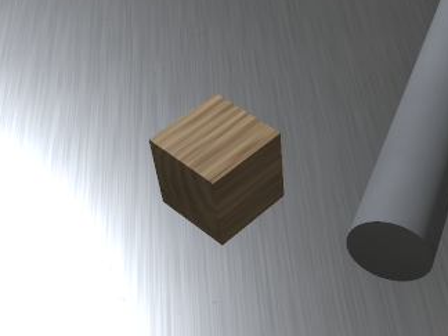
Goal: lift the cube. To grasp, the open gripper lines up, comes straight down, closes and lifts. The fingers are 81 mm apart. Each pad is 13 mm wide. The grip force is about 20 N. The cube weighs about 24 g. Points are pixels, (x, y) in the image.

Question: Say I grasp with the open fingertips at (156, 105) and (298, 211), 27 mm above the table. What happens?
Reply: It's held firmly, and lifts cleanly.
